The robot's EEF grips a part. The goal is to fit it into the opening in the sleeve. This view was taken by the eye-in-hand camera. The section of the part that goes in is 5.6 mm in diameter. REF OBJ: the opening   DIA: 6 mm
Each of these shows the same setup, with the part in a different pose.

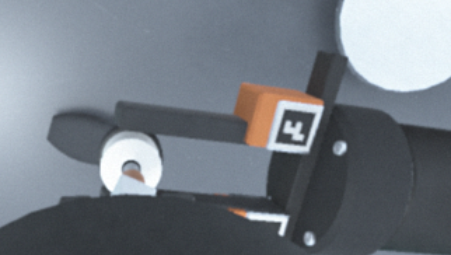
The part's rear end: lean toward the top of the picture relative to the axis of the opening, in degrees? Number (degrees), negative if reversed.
0
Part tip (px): [131, 170]

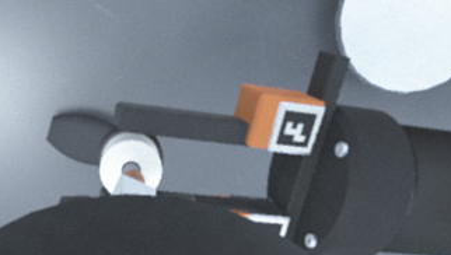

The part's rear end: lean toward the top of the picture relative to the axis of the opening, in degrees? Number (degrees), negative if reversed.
0
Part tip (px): [131, 170]

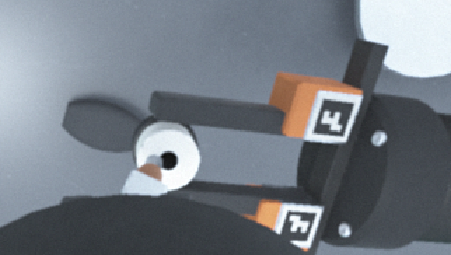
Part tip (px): [154, 162]
